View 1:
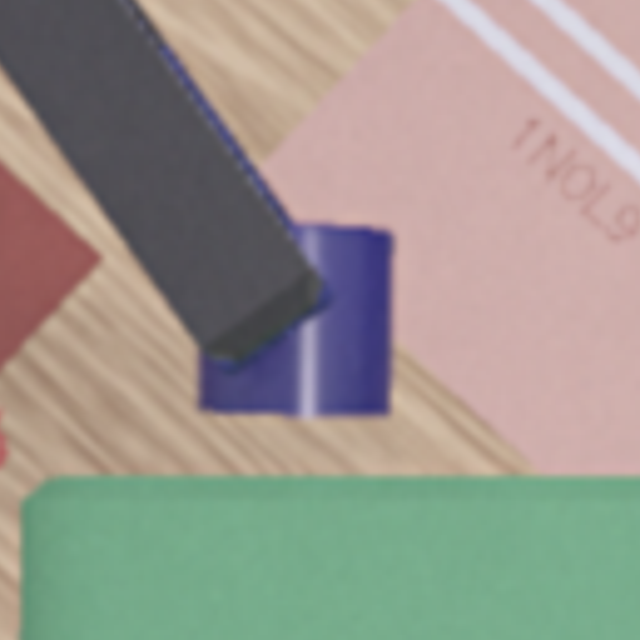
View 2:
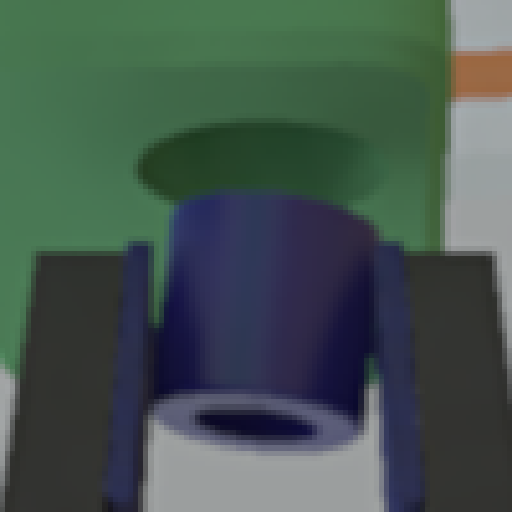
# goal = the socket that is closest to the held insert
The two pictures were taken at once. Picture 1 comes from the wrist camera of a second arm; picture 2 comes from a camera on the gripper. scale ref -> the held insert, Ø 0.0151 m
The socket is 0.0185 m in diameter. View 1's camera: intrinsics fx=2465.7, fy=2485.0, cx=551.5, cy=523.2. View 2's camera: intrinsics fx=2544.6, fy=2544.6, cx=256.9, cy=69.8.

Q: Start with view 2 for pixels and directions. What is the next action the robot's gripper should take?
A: Swing the held insert's tail end 6° right, pivoting on its leading end. Shift the held insert 3.7 mm away from the camera. Then push it straight in.
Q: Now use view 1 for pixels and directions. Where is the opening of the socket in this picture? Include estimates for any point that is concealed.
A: (340, 491)
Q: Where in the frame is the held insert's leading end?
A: (294, 413)
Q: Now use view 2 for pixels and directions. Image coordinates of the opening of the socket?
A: (262, 171)
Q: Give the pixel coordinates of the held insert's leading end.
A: (276, 230)
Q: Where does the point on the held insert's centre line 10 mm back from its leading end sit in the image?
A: (261, 366)
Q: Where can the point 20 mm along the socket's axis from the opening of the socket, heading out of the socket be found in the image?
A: (262, 438)
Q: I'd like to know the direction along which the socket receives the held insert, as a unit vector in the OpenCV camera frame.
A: [0.00, -0.91, 0.42]
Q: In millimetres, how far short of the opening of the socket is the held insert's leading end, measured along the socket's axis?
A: 6.0 mm
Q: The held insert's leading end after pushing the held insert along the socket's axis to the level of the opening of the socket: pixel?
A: (276, 151)
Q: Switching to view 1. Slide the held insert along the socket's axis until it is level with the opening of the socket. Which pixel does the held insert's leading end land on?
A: (294, 492)
